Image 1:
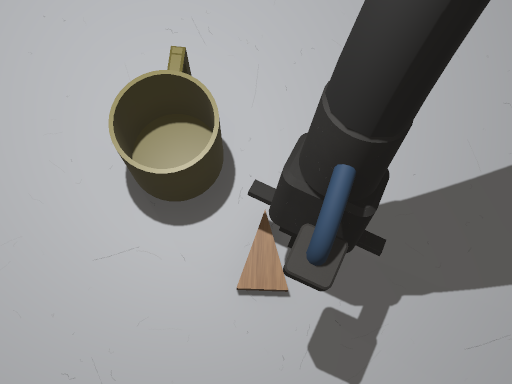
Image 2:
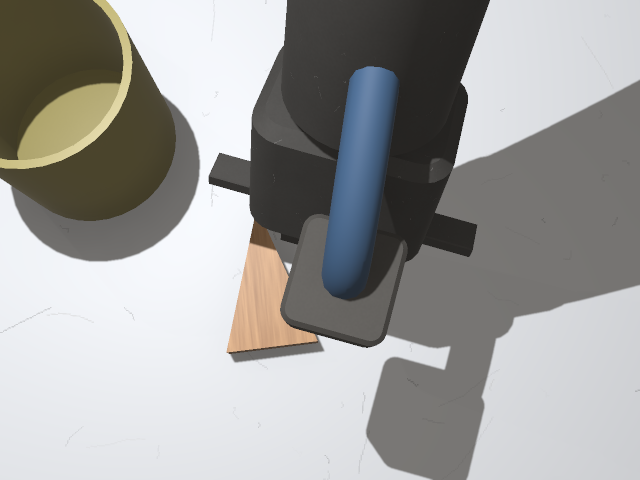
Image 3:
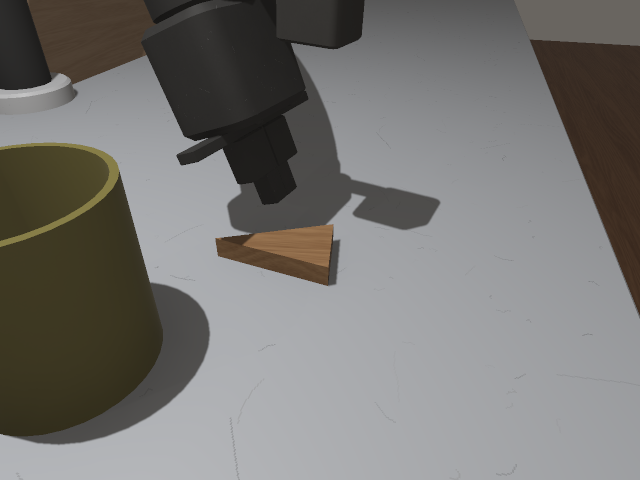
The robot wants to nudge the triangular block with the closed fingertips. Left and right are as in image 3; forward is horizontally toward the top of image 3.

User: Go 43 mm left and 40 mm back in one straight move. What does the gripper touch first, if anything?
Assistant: The mug
